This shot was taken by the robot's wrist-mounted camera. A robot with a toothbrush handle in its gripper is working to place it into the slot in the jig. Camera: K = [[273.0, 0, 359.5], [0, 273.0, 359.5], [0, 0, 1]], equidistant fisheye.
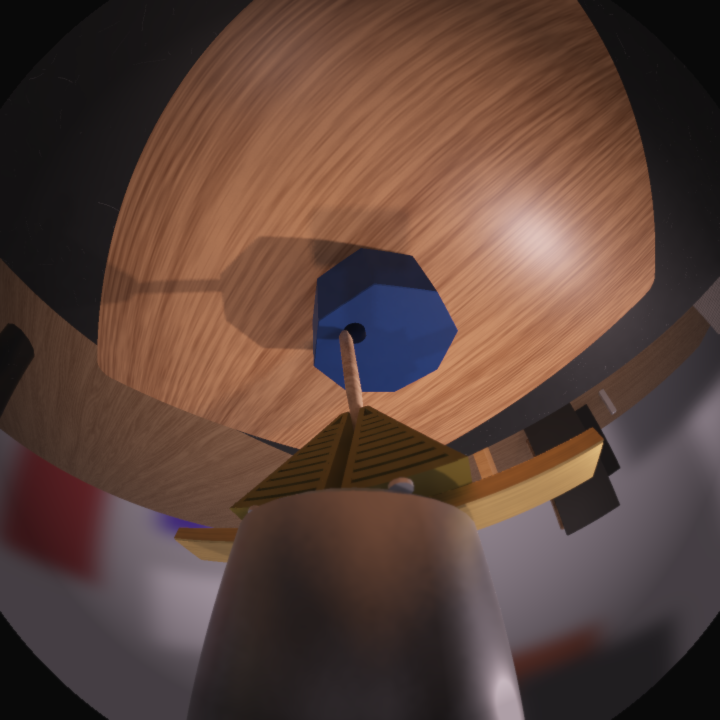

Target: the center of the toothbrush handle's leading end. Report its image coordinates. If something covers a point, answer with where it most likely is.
(345, 333)
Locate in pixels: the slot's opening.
(354, 333)
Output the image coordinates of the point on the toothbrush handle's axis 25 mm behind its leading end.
(350, 368)
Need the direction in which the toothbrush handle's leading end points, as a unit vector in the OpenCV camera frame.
[-0.13, -0.72, 0.68]
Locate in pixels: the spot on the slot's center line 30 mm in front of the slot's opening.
(363, 375)
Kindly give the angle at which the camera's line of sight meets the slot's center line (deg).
41
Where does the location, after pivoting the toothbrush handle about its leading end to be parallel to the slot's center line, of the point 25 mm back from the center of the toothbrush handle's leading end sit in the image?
(350, 368)
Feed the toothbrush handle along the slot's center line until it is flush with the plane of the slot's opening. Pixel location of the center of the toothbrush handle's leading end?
(345, 333)
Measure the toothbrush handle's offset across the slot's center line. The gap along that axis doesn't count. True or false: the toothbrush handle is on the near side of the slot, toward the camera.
True
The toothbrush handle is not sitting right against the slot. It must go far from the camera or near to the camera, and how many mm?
Far from the camera, by 1.1 mm.
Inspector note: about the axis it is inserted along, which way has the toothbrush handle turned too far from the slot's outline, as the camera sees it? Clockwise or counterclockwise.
counterclockwise
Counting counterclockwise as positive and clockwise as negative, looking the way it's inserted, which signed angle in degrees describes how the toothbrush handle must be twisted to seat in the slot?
-8°
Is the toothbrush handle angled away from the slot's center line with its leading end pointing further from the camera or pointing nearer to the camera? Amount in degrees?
0°
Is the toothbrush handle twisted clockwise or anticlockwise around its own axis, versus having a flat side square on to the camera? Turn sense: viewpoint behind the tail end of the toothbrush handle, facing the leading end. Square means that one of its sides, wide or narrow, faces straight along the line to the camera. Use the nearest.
Anticlockwise
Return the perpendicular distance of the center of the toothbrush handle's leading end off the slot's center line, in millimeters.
5.2
